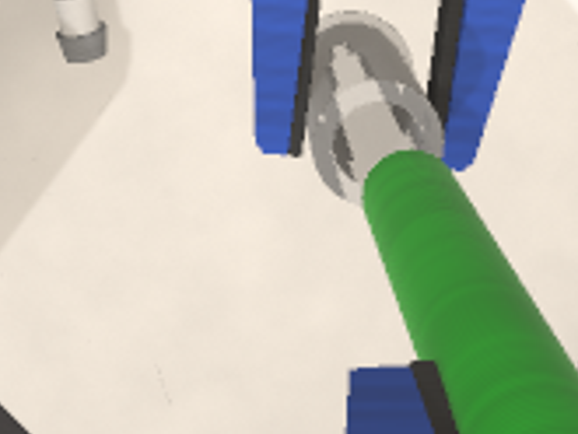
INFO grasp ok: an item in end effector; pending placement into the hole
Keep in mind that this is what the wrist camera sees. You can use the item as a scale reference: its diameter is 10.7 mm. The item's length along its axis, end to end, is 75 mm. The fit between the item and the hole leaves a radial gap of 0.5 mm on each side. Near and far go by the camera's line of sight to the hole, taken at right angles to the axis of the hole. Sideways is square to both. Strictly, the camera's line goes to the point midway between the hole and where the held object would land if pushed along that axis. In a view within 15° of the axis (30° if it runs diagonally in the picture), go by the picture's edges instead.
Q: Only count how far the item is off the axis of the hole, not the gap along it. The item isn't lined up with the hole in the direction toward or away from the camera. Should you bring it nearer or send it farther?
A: Farther
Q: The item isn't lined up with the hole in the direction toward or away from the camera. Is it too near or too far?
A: Too near
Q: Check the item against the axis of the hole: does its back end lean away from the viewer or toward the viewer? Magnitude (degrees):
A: 2° toward
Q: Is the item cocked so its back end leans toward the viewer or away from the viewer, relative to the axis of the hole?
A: Toward
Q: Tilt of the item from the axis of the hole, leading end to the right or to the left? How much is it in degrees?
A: 1° left
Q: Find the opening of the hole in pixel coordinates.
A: [378, 144]
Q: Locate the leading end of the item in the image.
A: [409, 196]
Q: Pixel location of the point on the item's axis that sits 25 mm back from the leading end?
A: [452, 281]
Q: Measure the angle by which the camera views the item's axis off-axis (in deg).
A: 20
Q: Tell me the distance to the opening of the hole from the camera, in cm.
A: 16.8 cm
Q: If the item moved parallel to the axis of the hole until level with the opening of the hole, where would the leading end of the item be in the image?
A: [381, 130]
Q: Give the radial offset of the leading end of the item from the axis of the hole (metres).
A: 0.0020
